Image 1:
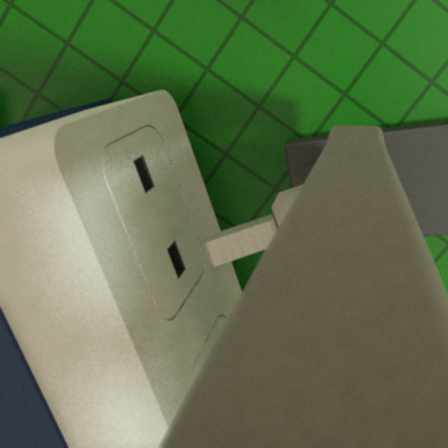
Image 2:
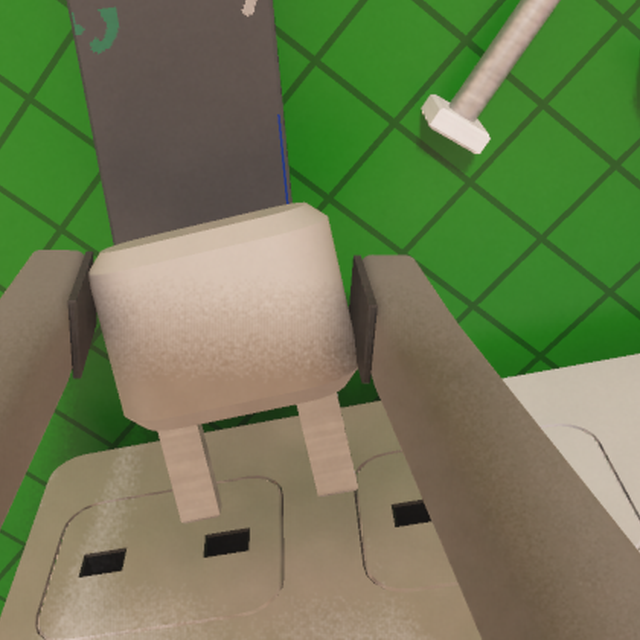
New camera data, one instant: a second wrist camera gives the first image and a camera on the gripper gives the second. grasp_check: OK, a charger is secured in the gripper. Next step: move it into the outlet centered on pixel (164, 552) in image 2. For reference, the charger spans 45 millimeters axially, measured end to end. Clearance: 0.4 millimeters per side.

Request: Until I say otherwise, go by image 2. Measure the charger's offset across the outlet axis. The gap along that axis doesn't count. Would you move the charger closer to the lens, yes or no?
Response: No

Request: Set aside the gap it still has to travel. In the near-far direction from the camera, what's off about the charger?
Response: It's too near the camera.

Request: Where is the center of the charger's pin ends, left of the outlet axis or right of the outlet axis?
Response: right

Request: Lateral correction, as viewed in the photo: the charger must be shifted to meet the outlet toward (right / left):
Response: Left

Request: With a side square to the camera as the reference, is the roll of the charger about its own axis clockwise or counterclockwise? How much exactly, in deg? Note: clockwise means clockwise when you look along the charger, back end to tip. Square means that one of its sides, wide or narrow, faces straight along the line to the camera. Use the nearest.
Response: 7° clockwise

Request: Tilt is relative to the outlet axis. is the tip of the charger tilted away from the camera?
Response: no

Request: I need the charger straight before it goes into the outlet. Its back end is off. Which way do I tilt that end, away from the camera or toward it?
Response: Toward the camera.

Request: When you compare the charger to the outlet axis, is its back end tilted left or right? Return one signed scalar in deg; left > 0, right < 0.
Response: -4

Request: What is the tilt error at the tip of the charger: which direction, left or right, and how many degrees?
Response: Left, 4°

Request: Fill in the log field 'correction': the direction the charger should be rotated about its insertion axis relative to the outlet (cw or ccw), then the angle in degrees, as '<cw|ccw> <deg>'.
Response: cw 3

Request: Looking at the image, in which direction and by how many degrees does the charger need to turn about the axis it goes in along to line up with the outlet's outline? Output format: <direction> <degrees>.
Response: clockwise 3
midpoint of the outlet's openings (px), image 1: [160, 217]
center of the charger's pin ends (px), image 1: [223, 293]
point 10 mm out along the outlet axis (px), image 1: [201, 207]
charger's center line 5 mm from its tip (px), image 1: [243, 285]
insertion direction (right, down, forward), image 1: [-0.97, 0.24, 0.08]
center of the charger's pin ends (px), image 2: [269, 503]
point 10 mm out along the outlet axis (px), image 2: [147, 507]
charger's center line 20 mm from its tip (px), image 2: [240, 383]
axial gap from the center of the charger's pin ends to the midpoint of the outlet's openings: 10 mm
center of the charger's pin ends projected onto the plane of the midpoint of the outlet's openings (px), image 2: [283, 548]
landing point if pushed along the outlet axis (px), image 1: [185, 301]
